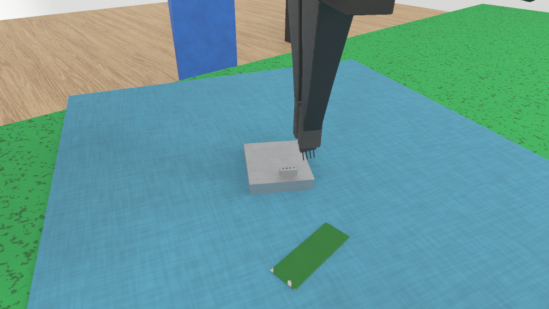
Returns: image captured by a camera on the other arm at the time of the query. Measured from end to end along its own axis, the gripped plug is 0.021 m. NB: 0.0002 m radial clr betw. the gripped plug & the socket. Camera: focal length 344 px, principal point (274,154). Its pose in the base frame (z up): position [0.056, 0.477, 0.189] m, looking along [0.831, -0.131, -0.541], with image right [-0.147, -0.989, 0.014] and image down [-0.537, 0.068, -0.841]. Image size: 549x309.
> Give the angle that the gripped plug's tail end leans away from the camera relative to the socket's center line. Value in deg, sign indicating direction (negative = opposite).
3

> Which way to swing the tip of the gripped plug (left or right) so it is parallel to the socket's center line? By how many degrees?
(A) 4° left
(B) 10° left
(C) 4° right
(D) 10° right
B

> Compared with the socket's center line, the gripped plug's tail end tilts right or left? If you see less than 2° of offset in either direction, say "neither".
left

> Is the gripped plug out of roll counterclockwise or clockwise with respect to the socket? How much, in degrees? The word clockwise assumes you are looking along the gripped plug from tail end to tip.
Can't tell exactly from this view: somewhere between 12° clockwise and 21° counterclockwise. A closer look or another angle would help.

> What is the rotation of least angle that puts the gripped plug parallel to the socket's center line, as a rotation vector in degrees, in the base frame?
[9, -6, 0]

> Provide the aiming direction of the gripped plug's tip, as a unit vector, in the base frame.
[-0.10, -0.16, -0.98]

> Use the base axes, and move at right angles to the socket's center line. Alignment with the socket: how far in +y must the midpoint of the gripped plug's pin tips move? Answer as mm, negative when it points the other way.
13.6

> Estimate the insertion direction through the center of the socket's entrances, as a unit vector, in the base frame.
[0.00, 0.00, -1.00]
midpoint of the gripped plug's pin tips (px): (309,158)
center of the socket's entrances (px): (288,167)
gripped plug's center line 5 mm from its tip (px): (308,152)
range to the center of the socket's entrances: 24.2 cm
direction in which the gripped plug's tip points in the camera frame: [0.16, 0.87, 0.47]
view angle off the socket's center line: 55°
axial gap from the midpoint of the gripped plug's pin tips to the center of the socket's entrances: 8.3 mm
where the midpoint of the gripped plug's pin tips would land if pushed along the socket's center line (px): (308,168)
